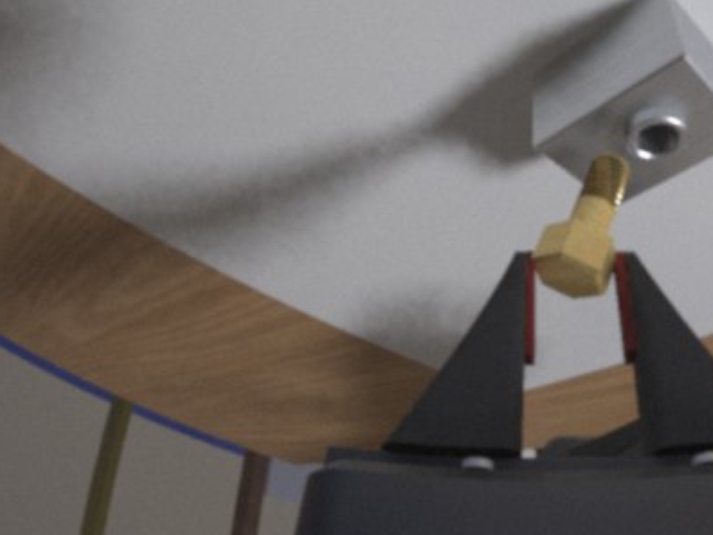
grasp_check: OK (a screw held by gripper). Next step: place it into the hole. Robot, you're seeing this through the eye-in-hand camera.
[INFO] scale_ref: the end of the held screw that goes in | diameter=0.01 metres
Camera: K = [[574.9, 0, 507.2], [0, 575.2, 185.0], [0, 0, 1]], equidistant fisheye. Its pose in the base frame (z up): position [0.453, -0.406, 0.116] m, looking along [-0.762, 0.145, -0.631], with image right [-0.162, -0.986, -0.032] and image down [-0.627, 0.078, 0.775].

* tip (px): [611, 167]
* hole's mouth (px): [657, 141]
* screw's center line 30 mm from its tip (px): [573, 265]
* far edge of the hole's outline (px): [658, 156]
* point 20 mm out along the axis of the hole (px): [669, 206]
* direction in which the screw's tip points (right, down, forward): [0.38, -0.73, 0.57]
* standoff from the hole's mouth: 0.40 cm
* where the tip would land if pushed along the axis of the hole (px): [609, 154]

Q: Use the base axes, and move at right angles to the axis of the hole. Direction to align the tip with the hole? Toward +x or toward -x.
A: +x

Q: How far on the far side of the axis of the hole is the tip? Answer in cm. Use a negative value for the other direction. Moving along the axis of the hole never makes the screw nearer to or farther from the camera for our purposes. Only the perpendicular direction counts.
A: 0.23

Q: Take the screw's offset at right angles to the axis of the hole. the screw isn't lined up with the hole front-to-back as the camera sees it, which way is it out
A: back, away from the camera

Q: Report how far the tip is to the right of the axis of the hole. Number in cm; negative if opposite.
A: -1.23

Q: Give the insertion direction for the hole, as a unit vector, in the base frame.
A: [0.00, 0.00, -1.00]

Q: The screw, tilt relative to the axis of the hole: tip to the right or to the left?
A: right

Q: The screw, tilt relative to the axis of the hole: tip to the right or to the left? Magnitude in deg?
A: right, 20°

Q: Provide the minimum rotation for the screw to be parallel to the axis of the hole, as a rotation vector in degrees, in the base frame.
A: [20, -2, 0]
